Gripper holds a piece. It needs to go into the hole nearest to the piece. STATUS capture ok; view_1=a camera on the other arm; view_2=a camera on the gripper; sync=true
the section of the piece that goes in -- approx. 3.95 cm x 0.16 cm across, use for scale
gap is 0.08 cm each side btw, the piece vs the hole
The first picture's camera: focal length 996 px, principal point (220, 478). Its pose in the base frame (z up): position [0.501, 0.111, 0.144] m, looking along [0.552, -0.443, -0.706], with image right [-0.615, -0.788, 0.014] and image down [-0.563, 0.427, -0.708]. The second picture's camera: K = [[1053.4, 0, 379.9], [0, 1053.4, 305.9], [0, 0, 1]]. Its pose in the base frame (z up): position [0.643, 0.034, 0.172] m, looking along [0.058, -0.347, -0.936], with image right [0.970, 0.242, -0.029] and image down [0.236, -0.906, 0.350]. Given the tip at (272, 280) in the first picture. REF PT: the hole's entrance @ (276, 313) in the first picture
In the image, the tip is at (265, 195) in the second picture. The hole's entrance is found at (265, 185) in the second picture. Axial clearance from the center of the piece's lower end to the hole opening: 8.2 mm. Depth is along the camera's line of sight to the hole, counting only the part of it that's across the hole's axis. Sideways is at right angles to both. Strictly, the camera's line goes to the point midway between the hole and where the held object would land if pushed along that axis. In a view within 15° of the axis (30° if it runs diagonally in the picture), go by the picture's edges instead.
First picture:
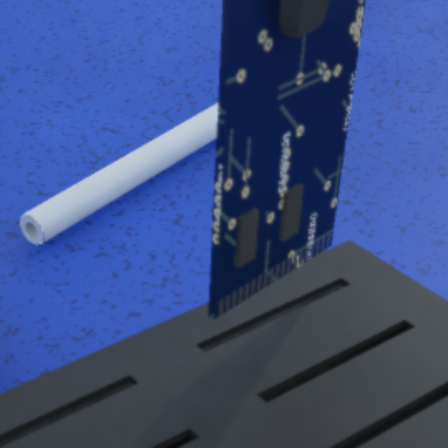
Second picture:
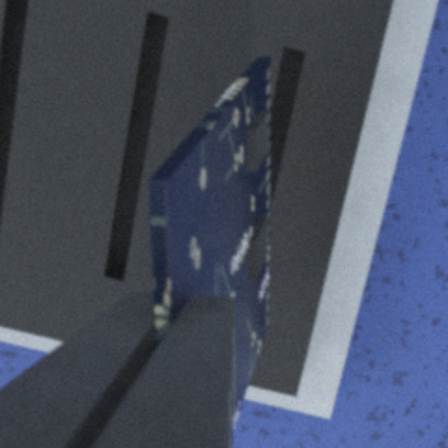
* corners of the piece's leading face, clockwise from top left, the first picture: (208, 317), (325, 244), (331, 246), (214, 320)
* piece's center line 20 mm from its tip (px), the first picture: (281, 191)
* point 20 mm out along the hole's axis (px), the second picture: (245, 221)
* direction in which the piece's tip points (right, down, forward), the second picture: [0.04, -0.39, 0.92]
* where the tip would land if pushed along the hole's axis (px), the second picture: (272, 182)
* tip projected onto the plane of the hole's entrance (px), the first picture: (270, 312)
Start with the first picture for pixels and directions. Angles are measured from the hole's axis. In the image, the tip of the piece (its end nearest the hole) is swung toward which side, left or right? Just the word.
left
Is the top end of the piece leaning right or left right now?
Right
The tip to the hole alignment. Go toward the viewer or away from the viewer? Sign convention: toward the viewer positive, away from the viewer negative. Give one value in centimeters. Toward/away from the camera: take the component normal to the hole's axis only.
0.0
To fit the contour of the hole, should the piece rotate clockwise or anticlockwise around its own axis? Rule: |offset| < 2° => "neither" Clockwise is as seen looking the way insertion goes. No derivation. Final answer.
clockwise
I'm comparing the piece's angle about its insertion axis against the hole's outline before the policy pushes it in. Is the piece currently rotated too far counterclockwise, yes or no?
Yes.
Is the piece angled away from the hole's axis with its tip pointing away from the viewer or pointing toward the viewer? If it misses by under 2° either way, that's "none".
none
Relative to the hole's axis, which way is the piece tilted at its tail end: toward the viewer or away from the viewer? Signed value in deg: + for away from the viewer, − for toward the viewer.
+1
